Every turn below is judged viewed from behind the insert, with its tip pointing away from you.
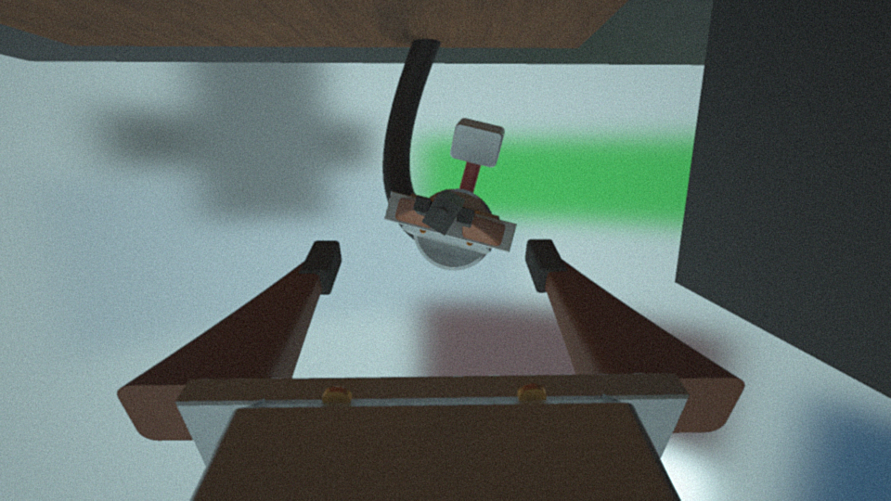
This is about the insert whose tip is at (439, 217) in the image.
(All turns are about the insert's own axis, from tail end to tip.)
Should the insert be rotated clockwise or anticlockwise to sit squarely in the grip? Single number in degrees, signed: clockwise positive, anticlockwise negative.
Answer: 17
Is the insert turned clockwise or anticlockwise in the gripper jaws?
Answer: anticlockwise
